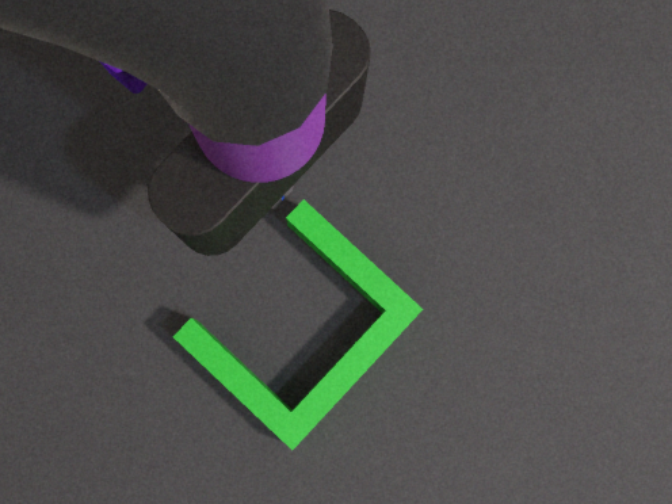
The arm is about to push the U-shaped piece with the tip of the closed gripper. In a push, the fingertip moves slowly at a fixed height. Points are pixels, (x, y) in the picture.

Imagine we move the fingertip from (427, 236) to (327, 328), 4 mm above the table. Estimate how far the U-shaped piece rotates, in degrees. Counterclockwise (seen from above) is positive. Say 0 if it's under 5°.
0
